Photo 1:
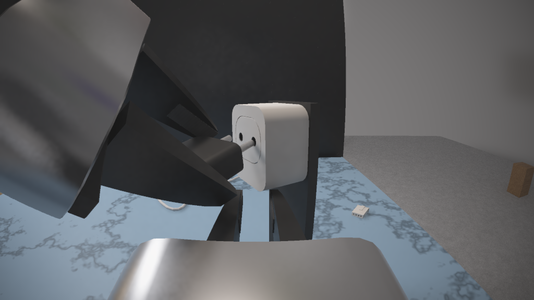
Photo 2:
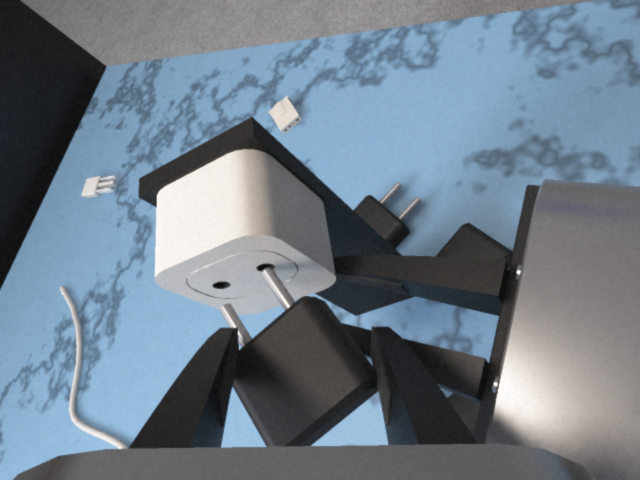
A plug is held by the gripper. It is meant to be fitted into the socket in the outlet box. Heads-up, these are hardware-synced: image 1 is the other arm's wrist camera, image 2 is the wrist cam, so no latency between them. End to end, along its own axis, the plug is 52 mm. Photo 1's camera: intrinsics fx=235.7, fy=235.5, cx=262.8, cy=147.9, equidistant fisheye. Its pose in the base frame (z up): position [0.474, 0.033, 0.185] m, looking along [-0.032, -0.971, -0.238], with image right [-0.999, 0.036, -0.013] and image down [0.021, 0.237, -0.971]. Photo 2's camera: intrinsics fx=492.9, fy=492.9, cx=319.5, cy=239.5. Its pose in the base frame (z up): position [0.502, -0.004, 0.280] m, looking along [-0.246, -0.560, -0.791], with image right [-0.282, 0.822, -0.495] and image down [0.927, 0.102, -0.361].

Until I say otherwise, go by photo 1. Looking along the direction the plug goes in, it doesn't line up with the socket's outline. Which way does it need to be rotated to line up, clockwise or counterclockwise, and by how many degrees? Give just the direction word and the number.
counterclockwise 5
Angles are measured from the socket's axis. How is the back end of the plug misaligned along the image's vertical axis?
Tilted down
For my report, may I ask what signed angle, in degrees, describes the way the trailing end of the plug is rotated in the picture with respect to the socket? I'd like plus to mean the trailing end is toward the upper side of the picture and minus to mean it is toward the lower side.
-15°
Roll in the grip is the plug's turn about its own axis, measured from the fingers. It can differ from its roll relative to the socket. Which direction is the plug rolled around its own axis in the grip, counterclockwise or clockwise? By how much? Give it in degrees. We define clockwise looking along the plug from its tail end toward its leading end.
27 degrees counterclockwise
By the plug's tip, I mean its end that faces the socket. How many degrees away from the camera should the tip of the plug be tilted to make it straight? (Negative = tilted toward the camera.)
-21°
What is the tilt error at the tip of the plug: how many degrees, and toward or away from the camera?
21° away from the camera
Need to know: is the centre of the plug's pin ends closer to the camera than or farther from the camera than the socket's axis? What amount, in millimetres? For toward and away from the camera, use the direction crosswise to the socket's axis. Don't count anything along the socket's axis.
1 mm closer
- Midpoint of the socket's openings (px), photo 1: (246, 139)
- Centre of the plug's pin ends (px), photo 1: (240, 140)
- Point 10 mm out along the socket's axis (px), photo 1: (233, 141)
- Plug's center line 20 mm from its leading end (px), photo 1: (219, 151)
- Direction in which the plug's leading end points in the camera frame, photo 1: [0.58, -0.37, 0.73]
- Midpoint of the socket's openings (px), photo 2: (243, 276)
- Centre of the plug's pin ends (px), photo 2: (245, 288)
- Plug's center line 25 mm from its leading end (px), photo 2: (283, 348)
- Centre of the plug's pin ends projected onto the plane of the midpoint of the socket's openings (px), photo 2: (244, 276)
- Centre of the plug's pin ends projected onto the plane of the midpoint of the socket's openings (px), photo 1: (247, 139)
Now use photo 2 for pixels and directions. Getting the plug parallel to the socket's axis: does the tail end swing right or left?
Left
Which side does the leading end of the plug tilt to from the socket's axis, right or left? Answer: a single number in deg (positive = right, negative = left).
-25
